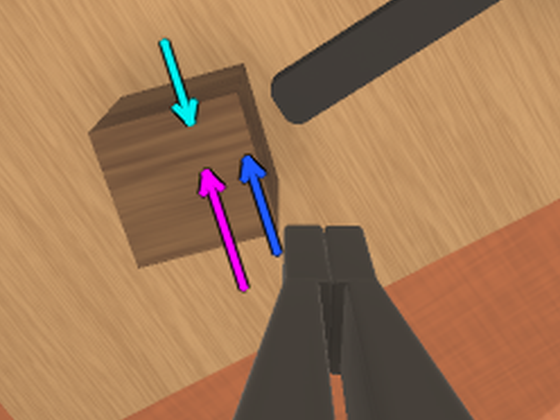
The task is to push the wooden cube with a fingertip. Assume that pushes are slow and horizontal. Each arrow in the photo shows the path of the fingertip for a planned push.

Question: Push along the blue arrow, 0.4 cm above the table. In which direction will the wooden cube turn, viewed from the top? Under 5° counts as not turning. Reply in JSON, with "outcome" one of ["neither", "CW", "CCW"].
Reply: {"outcome": "CCW"}

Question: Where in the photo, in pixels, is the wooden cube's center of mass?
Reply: [194, 159]

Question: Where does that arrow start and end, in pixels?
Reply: From [277, 252] to [247, 159]
